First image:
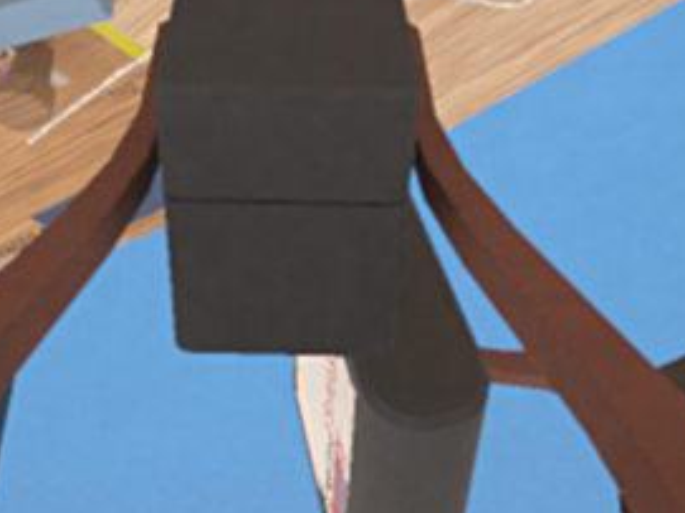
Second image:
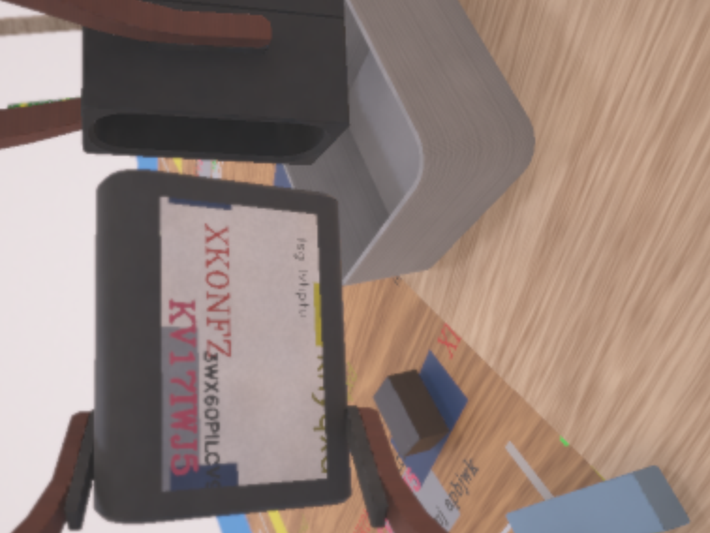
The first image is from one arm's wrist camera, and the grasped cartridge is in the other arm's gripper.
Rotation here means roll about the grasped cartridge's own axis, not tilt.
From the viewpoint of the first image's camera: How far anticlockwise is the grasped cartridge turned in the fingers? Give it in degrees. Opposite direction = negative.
25

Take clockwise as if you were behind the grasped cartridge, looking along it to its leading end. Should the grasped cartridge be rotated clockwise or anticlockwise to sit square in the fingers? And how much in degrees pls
25° anticlockwise
